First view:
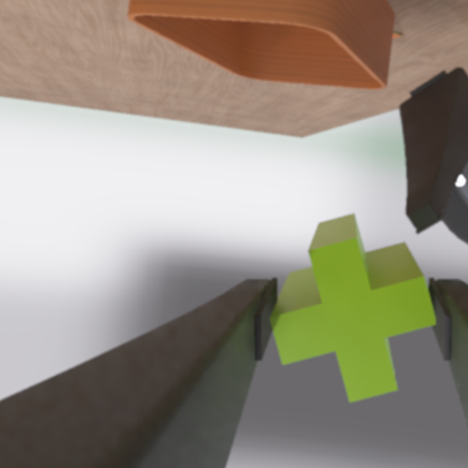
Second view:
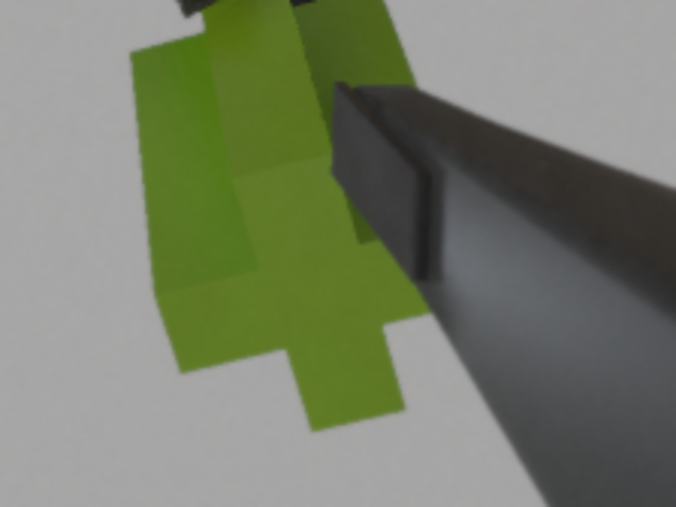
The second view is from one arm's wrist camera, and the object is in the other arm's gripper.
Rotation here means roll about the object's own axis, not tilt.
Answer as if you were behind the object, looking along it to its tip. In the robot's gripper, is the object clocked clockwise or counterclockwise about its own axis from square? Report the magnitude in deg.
Counterclockwise, 15°
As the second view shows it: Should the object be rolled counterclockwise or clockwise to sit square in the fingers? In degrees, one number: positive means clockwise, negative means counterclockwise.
-15
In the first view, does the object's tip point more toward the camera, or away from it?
Away
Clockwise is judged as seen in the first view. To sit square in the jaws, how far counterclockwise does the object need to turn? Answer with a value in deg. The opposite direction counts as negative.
-15
